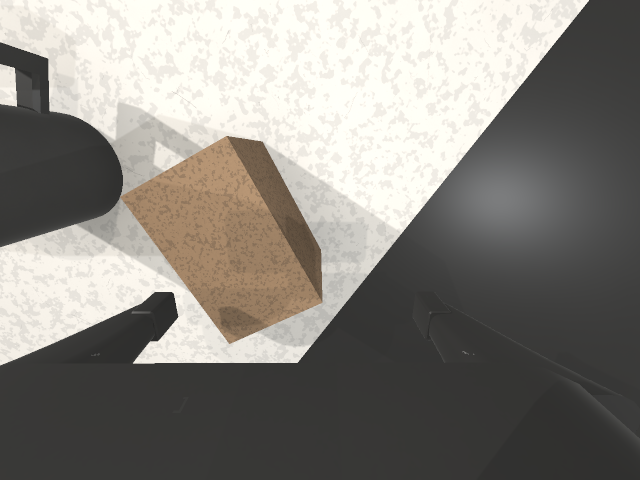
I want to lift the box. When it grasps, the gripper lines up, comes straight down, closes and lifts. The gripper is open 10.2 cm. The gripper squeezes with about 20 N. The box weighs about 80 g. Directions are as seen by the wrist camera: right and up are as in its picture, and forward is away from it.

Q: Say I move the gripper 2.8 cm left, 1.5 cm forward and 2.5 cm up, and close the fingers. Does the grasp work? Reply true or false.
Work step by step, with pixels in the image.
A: Open fingertips: [136, 246] and [345, 246]
Their height above the table: 6.2 cm
Way in: clear.
The fingers overlap it by 1.0 cm from their tips.
Width at the pads: 6.4 cm
Once gripped, the pads press on it about 25° from head-on.
Weight: about 80 g
Center of mass: [248, 230], 0.2 cm horizontally from the middle of where it's gripped
The pads can hold that.
Answer: true

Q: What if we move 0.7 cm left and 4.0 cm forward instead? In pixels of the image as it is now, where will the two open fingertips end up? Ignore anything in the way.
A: [202, 288] and [377, 288]

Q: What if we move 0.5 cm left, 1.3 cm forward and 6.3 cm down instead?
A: [180, 431] and [394, 430]

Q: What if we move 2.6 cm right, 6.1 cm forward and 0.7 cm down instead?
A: [265, 292] and [420, 292]

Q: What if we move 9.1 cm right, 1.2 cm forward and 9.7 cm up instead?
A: [381, 94] and [595, 94]

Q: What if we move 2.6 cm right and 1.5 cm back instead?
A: [225, 314] and [496, 314]

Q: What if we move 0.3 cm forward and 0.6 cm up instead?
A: [180, 289] and [411, 288]

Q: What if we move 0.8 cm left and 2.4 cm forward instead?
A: [185, 293] and [382, 293]

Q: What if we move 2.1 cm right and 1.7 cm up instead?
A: [225, 265] and [461, 265]
